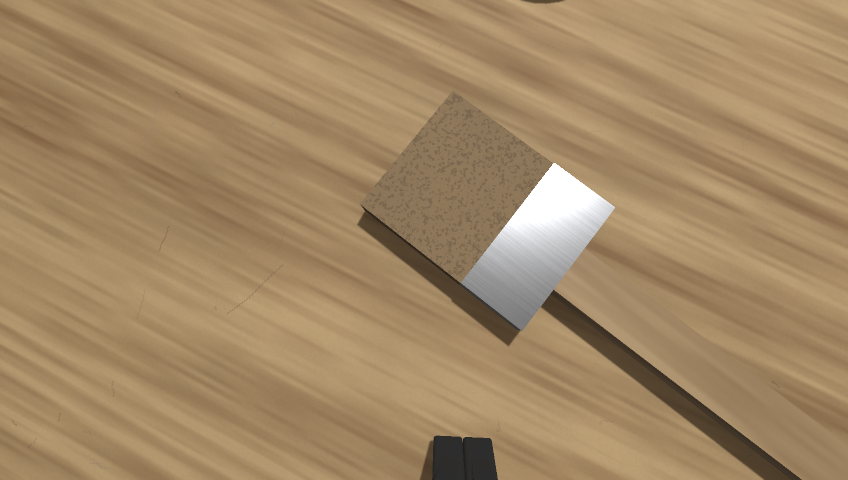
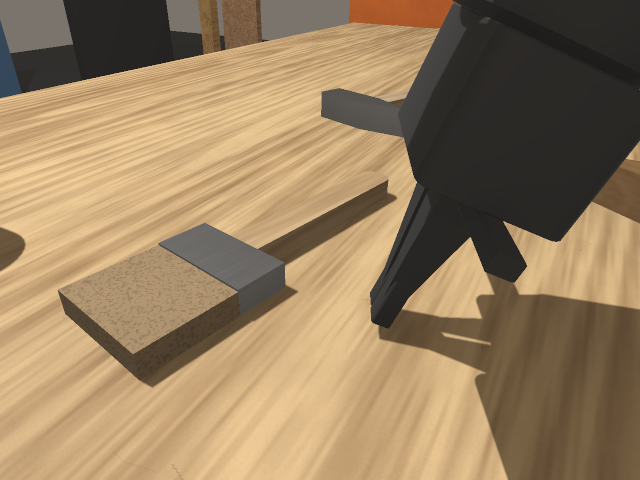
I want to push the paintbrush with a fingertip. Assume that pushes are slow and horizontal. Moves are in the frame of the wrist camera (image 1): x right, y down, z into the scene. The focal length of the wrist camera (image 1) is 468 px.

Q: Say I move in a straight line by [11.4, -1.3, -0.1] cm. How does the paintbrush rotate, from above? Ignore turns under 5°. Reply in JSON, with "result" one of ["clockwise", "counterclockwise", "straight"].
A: {"result": "counterclockwise"}
